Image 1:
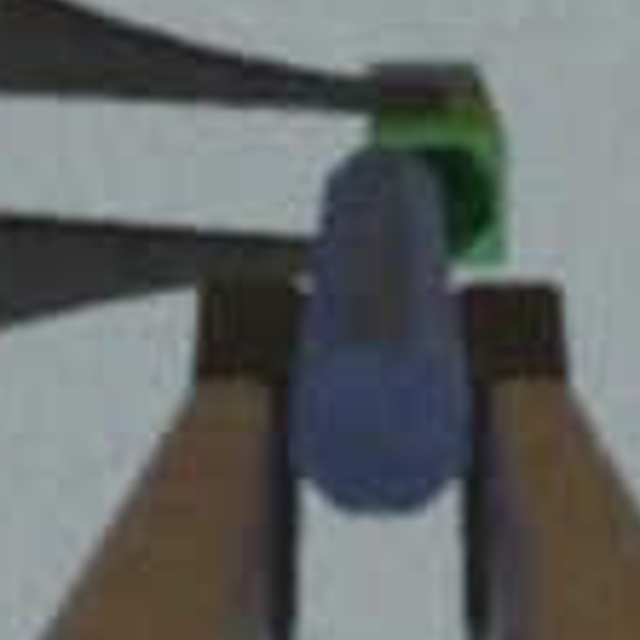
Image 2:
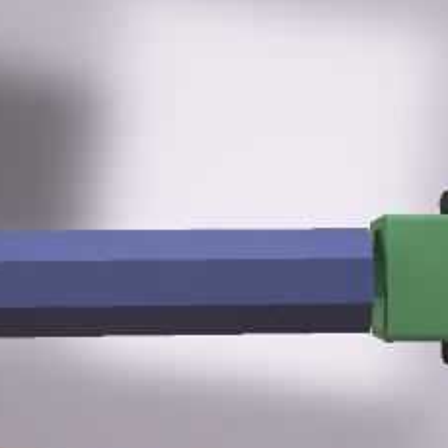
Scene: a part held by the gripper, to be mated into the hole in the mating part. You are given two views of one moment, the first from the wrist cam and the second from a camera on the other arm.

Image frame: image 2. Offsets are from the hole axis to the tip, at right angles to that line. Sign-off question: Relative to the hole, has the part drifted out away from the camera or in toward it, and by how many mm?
In toward the camera, 5.9 mm
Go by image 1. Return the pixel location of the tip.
[380, 202]
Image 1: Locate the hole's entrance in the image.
[436, 200]
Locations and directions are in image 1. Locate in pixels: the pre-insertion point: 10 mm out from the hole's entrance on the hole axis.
[439, 219]
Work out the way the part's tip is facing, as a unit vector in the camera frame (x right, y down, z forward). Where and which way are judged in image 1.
[0.00, -0.24, 0.97]
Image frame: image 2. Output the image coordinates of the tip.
[366, 280]
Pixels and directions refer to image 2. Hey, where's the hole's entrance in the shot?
[377, 278]
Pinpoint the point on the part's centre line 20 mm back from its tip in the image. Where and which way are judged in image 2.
[193, 282]
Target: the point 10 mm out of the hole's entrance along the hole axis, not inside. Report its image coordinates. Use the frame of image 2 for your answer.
[297, 279]
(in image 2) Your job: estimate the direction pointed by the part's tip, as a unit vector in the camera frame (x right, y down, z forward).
[1.00, -0.01, 0.04]
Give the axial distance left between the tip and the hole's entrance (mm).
2.2
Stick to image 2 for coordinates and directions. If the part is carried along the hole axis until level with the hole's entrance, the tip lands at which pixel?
[385, 280]
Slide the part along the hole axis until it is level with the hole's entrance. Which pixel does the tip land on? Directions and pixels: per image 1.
[380, 199]
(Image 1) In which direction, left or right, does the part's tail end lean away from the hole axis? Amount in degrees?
0°
